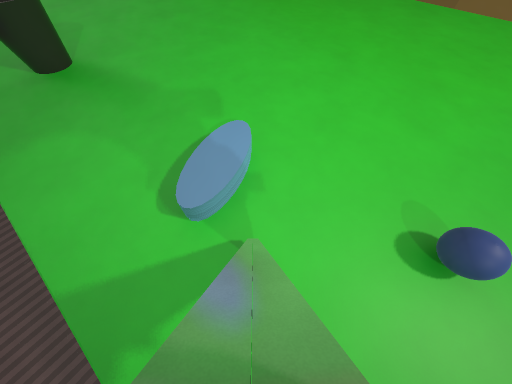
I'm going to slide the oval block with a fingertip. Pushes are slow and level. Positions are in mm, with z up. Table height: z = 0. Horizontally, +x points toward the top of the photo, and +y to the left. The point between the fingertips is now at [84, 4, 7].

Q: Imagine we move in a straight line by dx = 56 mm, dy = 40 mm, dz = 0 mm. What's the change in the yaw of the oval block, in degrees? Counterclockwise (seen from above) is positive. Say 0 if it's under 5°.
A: -16
